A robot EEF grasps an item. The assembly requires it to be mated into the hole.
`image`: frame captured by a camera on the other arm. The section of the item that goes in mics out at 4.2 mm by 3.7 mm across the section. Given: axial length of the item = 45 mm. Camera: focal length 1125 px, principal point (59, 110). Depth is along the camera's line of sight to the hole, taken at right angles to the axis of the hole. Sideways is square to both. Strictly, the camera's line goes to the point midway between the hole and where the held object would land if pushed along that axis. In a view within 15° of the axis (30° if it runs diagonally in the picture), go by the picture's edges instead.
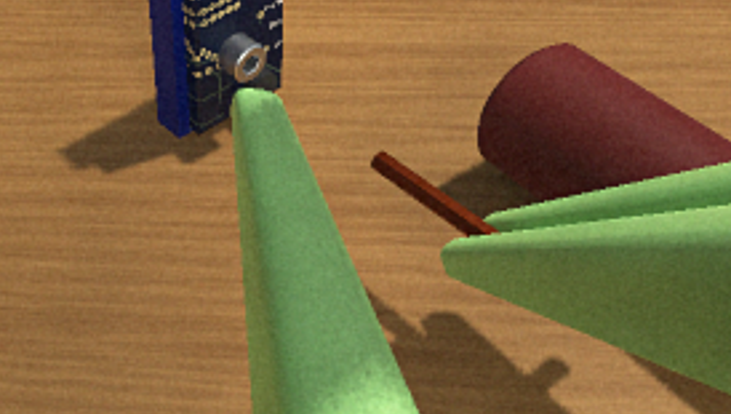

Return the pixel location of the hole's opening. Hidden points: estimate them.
(251, 64)
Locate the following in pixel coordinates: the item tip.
(377, 159)
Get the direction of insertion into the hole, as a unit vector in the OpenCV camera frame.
[-0.56, -0.50, 0.66]
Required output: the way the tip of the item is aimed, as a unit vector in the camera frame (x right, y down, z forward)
[-0.56, -0.50, 0.67]
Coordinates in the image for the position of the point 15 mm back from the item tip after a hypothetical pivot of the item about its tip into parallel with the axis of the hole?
(438, 202)
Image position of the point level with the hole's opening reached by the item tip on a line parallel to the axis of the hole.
(244, 65)
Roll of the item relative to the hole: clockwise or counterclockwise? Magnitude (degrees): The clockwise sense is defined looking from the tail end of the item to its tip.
Unclear from this view: probably between 22 degrees clockwise and 32 degrees counterclockwise. A closer look or another angle would help.
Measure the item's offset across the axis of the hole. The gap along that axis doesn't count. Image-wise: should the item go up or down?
Up
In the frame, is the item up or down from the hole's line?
It's down from the line in the frame.
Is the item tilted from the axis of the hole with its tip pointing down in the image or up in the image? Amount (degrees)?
0 degrees
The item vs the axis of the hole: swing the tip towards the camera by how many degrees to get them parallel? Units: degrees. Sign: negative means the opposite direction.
0
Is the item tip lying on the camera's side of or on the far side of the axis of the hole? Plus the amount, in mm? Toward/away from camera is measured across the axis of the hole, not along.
2 mm to the camera's side
